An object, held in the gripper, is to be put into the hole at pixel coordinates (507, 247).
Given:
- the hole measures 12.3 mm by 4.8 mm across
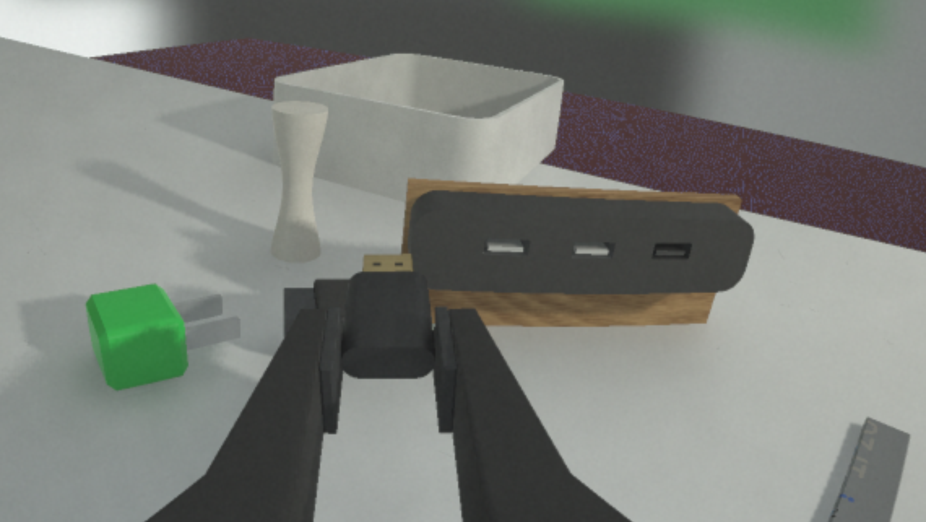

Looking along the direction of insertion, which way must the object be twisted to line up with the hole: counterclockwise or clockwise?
clockwise
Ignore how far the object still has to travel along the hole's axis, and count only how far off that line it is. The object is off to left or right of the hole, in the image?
Left
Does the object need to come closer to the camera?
No.
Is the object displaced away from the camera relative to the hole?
No
